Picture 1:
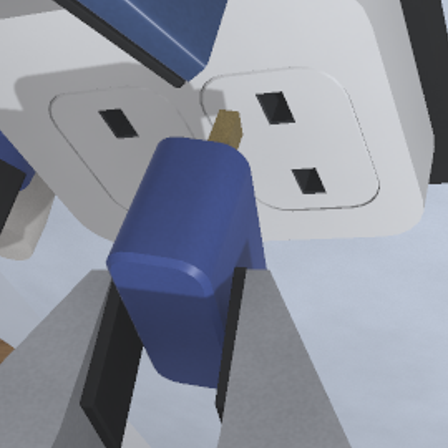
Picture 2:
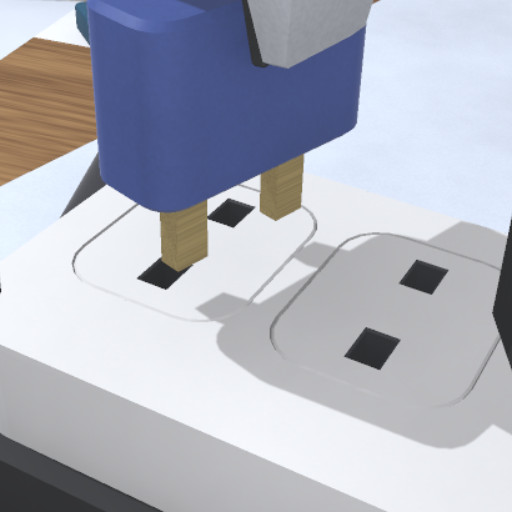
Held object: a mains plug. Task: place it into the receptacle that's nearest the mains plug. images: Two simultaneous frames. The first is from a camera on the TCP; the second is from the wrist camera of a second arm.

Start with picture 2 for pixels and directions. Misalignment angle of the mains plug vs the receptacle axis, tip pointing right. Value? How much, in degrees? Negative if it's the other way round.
0
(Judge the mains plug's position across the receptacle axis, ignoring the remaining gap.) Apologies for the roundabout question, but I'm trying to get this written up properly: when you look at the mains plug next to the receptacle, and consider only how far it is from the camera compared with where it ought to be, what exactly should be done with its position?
Move it farther from the camera
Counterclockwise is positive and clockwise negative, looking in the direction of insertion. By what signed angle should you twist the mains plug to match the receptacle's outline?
+16°
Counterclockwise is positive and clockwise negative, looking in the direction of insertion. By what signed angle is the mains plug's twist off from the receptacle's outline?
-16°
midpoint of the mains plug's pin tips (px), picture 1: [238, 158]
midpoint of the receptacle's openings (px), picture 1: [293, 146]
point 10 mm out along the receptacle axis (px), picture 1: [283, 180]
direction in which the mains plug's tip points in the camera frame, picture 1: [0.17, -0.83, 0.53]
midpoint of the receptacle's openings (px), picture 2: [199, 240]
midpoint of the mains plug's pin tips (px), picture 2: [234, 235]
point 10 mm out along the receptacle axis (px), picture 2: [199, 193]
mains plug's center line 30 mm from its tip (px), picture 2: [237, 70]
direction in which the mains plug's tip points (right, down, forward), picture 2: [-0.04, 0.81, 0.58]
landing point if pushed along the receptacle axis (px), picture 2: [233, 268]
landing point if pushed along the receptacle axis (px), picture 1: [247, 136]
